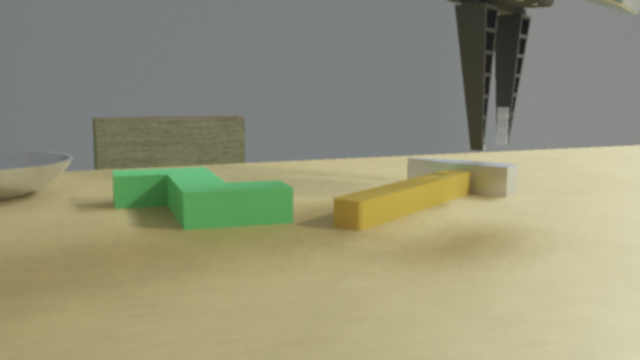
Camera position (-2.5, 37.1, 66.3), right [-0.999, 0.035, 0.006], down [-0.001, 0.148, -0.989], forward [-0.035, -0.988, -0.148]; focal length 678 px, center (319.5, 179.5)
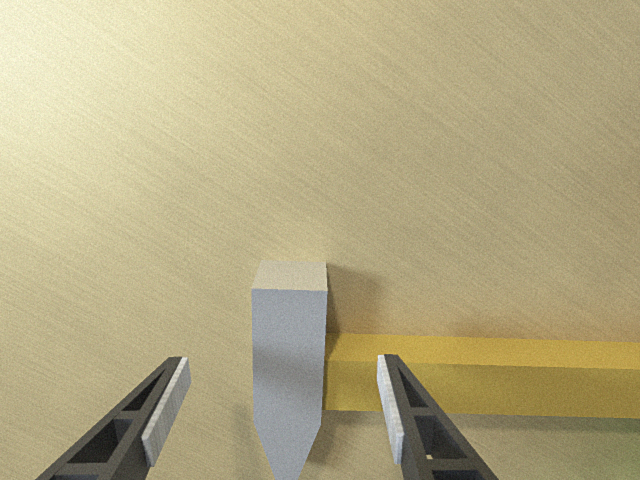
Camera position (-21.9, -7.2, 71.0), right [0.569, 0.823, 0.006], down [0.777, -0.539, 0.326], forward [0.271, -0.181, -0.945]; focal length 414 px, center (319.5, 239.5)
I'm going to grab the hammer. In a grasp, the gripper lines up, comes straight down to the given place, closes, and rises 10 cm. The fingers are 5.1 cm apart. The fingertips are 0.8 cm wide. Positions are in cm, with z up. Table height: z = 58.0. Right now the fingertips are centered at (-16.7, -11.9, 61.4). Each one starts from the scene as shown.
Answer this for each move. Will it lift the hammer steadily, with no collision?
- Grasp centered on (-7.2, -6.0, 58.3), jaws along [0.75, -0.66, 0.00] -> No
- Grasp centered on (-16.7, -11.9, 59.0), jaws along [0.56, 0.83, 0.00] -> Yes
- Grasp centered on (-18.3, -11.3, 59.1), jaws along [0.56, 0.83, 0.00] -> Yes
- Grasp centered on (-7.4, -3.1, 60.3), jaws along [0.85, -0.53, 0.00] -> No
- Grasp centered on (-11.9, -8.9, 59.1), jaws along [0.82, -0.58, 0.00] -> Yes
